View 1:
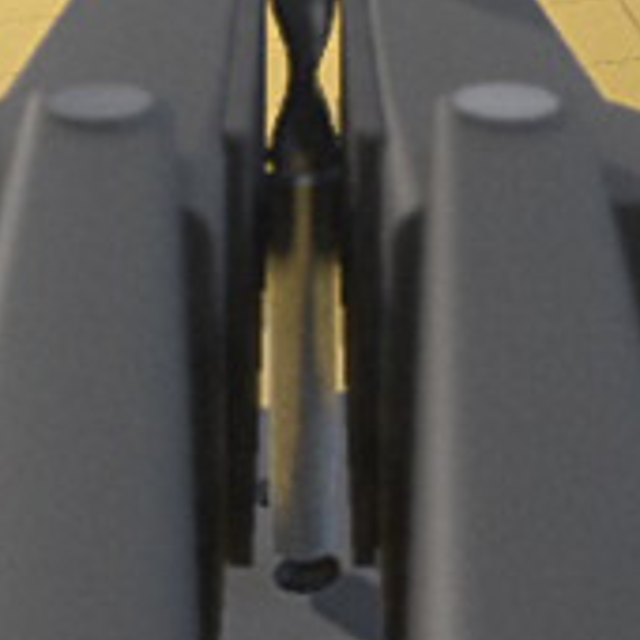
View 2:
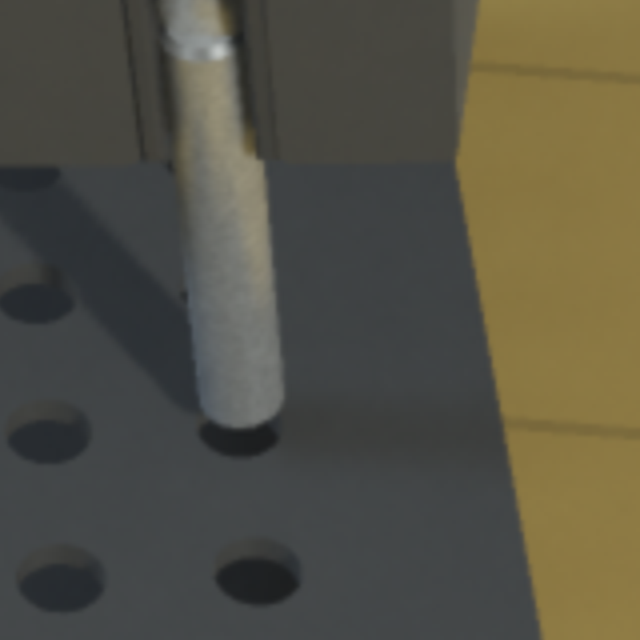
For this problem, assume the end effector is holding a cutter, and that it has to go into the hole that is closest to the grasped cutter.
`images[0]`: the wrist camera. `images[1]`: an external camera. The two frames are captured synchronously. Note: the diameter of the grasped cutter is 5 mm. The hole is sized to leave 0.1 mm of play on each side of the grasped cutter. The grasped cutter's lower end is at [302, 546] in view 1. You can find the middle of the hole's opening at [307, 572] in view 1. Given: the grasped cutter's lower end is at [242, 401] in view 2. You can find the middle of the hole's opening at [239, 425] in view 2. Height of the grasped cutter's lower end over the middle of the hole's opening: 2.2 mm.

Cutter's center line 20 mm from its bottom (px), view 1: [302, 297]
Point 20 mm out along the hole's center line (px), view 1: [270, 330]
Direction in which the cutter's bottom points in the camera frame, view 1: [0.00, 0.96, 0.26]
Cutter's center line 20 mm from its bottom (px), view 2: [217, 157]
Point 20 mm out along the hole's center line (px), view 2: [262, 181]
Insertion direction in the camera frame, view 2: [-0.02, 0.59, 0.80]
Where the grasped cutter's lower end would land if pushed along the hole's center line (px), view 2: [240, 426]
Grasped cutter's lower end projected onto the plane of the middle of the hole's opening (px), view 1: [306, 571]
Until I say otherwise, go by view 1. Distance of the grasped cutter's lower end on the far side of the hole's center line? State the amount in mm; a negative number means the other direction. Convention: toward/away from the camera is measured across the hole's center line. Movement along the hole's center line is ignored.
0.1
